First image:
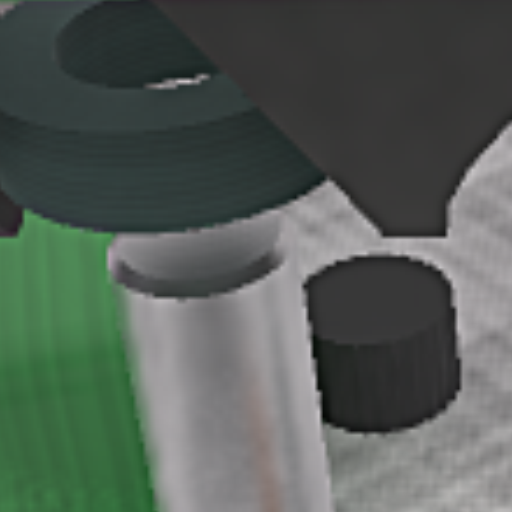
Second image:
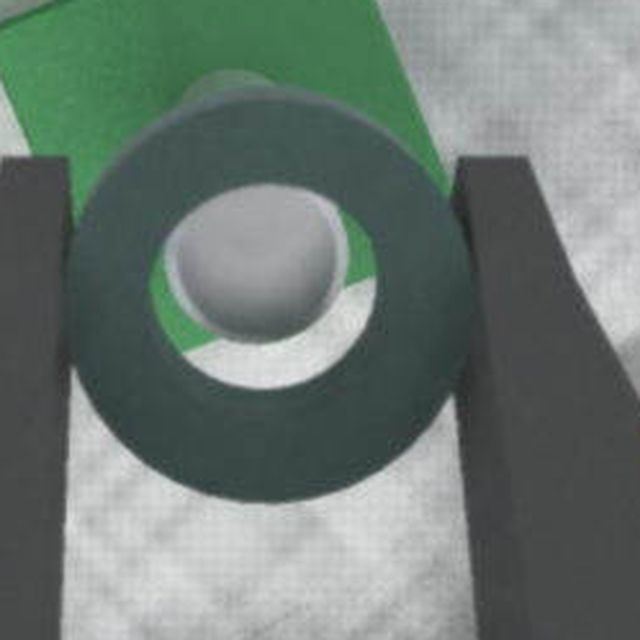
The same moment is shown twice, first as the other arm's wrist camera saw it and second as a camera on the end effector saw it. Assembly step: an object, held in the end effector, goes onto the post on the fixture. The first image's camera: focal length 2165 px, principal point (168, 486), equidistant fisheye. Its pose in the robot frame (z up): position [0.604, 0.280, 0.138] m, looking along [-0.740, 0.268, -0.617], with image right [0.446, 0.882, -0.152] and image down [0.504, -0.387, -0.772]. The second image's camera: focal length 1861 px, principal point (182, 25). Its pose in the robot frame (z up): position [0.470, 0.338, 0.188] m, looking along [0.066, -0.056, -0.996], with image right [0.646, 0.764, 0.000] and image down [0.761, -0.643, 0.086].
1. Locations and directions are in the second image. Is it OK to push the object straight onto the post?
Yes. It's lined up and straight, so guide it straight on.
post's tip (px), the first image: (198, 234)
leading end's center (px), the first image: (184, 131)
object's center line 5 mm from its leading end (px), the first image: (172, 62)
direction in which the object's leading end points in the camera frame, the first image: [0.15, 0.77, 0.62]
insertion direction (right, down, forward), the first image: [0.15, 0.77, 0.62]
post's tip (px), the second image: (257, 257)
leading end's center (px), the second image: (263, 277)
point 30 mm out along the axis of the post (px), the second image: (280, 381)
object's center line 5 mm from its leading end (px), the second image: (266, 295)
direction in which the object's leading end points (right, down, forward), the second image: [0.00, -0.09, 1.00]
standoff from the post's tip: 7.5 mm
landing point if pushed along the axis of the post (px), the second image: (258, 252)
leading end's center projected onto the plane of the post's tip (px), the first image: (201, 231)
